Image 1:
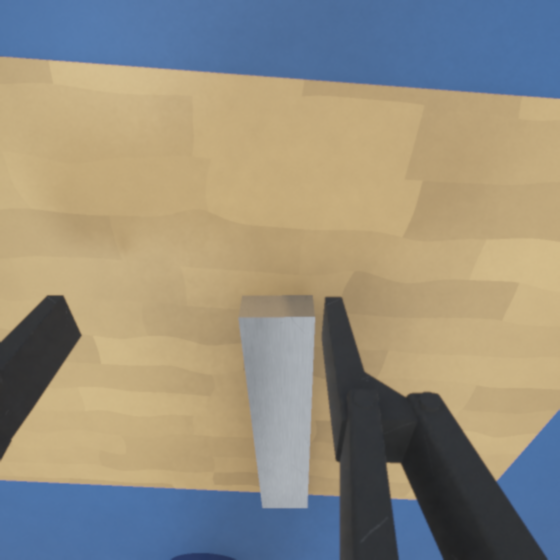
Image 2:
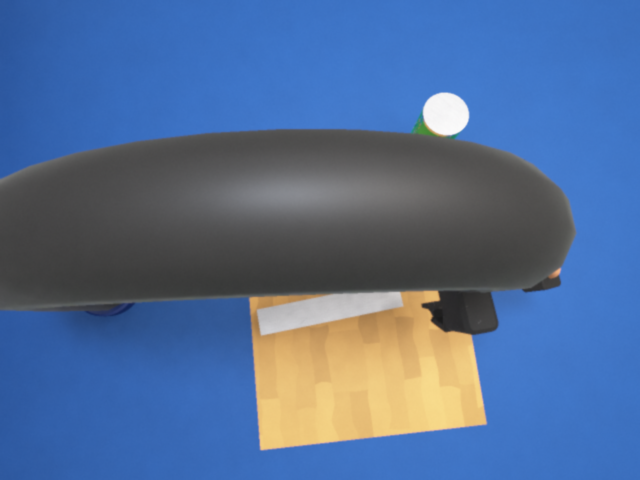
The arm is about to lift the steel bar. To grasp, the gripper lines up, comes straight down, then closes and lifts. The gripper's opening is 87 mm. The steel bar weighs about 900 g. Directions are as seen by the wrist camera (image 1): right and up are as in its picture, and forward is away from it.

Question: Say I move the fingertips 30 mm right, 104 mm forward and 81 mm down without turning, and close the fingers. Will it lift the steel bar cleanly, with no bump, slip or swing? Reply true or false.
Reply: true

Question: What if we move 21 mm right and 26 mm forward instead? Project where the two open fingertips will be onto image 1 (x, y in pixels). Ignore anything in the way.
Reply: (158, 310) and (365, 312)

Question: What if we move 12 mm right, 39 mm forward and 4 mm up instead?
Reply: (149, 299) and (339, 300)

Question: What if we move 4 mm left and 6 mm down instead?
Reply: (62, 334) and (311, 336)

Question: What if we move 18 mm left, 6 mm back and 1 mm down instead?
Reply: (7, 320) and (269, 321)

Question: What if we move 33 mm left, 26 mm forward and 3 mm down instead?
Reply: (32, 317) and (237, 318)

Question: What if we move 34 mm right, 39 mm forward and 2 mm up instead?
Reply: (195, 303) and (386, 304)
